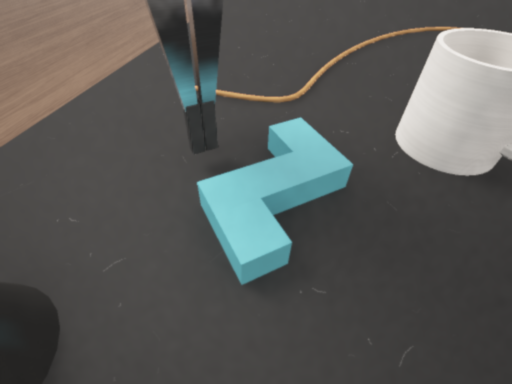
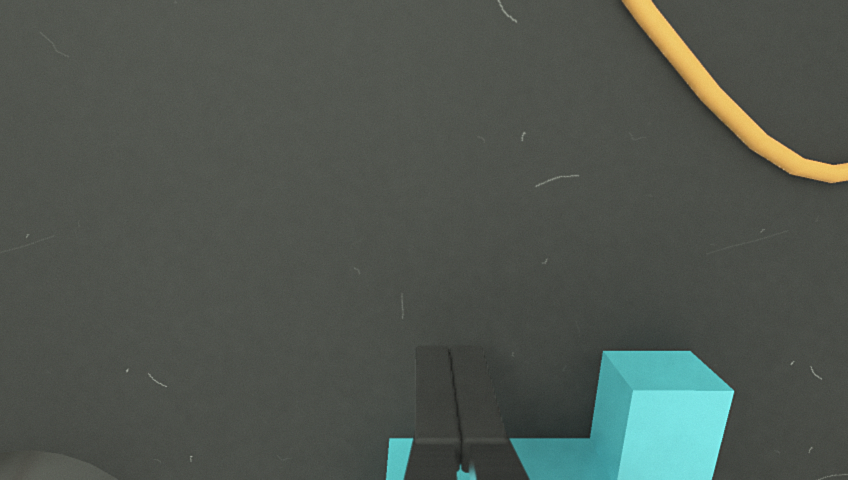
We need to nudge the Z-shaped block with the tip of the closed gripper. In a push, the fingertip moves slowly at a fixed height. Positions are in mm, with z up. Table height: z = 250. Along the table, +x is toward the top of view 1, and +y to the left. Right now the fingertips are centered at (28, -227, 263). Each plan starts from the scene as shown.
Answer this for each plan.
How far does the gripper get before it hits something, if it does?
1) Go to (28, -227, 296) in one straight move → All the way
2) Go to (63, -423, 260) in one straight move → About 45 mm
